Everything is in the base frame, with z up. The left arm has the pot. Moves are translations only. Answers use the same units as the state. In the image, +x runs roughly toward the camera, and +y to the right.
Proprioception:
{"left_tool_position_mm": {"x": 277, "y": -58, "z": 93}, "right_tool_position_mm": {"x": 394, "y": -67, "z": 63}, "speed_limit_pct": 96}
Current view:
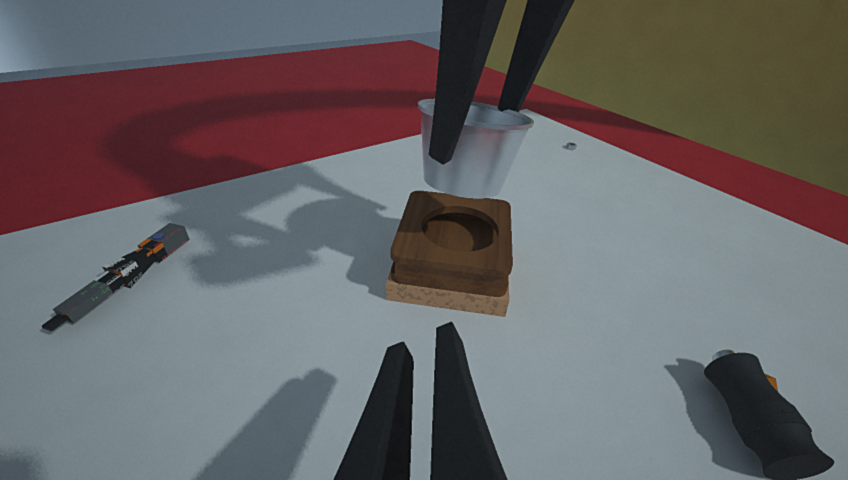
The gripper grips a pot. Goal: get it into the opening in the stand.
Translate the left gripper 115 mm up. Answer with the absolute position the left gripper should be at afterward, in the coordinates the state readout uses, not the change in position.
{"x": 277, "y": -58, "z": 208}

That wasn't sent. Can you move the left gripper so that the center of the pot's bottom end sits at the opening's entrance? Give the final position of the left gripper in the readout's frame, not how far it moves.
{"x": 275, "y": -56, "z": 60}
